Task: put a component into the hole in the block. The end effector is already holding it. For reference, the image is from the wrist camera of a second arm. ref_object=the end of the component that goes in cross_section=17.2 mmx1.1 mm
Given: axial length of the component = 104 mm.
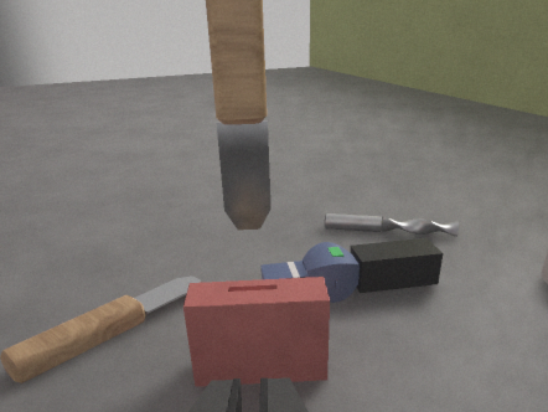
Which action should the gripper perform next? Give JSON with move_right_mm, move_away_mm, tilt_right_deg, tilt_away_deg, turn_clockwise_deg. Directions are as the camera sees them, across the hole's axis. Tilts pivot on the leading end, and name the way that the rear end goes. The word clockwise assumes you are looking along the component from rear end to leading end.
{"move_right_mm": 0.0, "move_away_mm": 0.0, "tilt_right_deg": 0, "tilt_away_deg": 0, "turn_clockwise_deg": 0}
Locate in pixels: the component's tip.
(249, 229)
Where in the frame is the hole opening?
(252, 288)
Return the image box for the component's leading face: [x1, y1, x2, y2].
[237, 228, 260, 230]
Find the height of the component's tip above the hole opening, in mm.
25.7 mm
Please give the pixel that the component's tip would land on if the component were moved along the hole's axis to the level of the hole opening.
(252, 288)
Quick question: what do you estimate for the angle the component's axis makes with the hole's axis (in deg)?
0°
